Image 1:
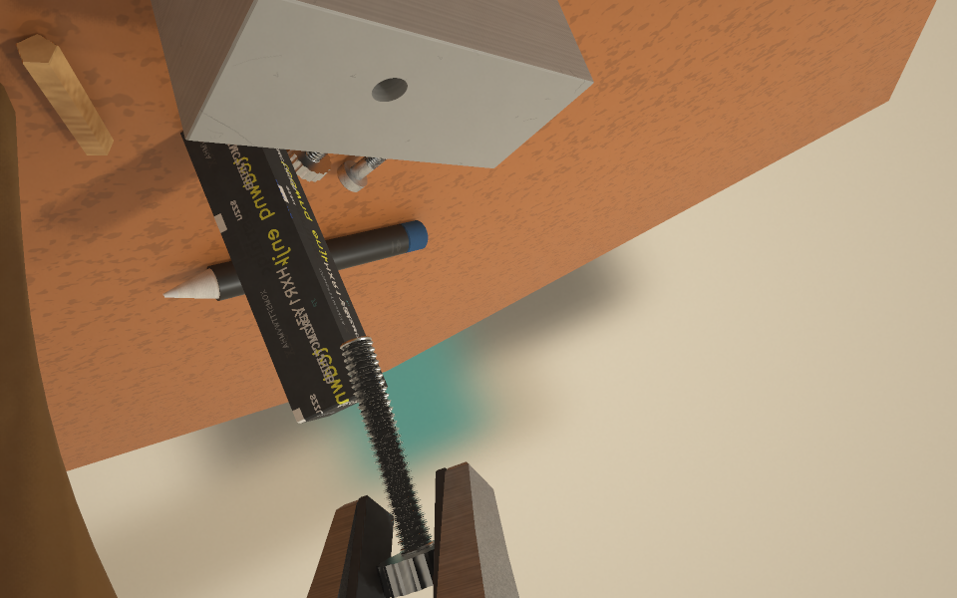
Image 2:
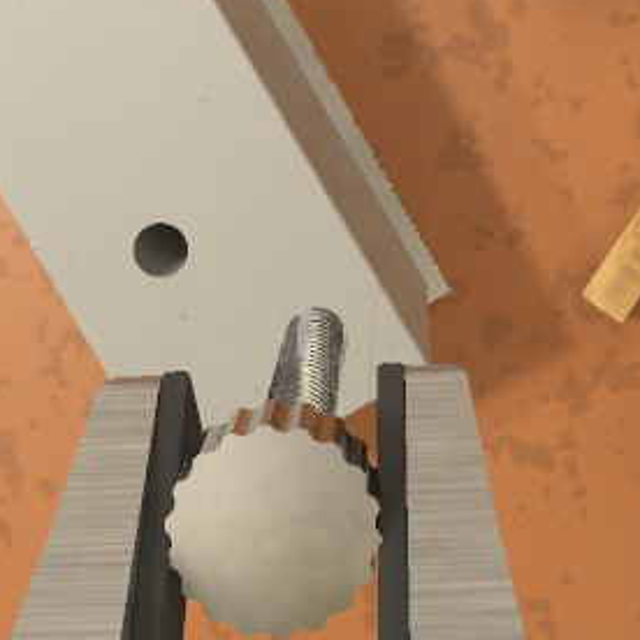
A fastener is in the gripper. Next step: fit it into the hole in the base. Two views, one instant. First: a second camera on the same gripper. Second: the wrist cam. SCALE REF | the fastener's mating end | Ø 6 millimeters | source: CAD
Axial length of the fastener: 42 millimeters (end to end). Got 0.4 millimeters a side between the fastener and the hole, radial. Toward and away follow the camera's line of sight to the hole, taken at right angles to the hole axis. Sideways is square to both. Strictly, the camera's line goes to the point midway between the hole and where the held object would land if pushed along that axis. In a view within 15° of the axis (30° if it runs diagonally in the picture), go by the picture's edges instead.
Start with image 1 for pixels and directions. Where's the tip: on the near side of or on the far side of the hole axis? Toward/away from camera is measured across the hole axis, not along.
Far side

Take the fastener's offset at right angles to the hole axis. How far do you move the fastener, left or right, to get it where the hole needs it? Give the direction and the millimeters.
19.8 mm right

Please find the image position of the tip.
(355, 341)

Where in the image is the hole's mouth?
(389, 90)

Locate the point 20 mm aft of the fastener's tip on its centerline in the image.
(388, 449)

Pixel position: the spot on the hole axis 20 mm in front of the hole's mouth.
(422, 185)

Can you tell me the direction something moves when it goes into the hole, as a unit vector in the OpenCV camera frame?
[-0.33, -0.92, 0.23]

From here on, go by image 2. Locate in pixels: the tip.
(316, 336)

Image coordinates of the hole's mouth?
(160, 250)

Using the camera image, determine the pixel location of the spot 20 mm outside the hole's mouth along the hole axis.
(128, 295)

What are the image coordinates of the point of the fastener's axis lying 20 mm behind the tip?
(299, 412)

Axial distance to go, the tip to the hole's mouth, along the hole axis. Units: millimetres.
40.8 mm

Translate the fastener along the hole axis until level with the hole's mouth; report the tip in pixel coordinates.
(338, 235)

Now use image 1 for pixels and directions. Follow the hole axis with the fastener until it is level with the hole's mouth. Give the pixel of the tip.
(297, 146)

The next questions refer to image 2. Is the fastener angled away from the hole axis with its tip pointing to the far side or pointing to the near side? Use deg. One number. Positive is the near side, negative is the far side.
0.0
